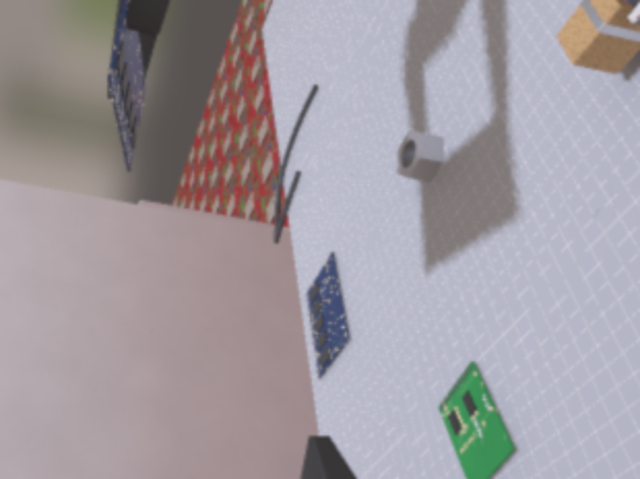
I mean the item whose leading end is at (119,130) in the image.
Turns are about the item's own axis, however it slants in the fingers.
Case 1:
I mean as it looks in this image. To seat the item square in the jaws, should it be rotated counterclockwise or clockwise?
Clockwise

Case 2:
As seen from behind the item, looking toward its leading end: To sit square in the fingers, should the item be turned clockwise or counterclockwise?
Counterclockwise

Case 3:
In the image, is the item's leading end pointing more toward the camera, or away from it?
Toward
